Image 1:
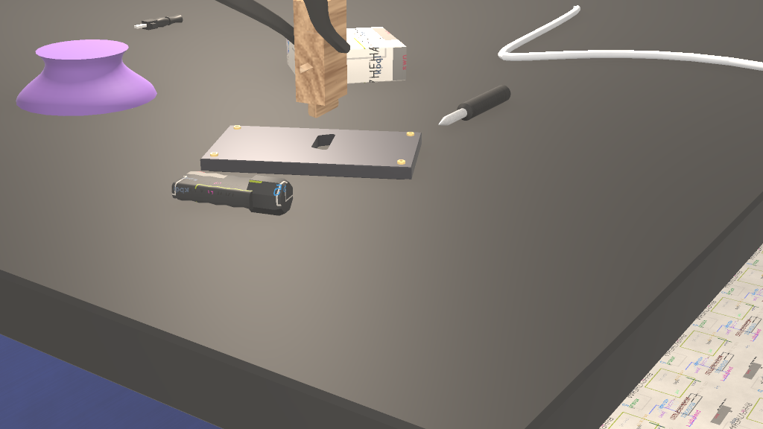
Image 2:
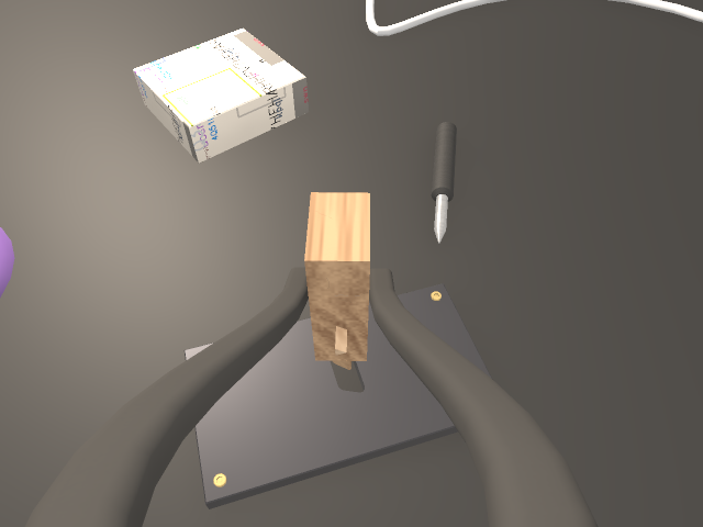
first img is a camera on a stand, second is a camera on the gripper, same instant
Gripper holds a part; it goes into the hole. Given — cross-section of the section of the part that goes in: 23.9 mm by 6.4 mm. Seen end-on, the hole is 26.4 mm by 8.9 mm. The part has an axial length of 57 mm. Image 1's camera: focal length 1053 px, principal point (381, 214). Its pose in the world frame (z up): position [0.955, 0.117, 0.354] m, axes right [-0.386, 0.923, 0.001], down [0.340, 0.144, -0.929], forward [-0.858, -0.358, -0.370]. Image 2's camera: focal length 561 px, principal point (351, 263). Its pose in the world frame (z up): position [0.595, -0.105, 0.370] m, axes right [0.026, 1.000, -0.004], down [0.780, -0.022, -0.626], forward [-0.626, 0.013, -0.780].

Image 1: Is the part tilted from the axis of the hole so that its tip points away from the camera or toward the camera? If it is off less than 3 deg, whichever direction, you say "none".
none

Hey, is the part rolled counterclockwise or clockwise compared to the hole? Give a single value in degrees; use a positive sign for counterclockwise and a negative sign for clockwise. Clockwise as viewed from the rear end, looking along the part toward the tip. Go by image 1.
-18
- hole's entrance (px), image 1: (323, 141)
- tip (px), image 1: (322, 111)
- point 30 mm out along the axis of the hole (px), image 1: (321, 83)
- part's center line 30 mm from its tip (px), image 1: (321, 52)
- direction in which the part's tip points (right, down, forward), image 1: [0.00, 0.93, 0.37]
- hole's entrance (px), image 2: (343, 361)
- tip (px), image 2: (342, 339)
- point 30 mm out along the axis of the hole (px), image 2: (341, 315)
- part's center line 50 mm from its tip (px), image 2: (339, 242)
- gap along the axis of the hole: 16 mm
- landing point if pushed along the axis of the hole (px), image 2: (343, 362)
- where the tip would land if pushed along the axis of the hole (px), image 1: (322, 141)
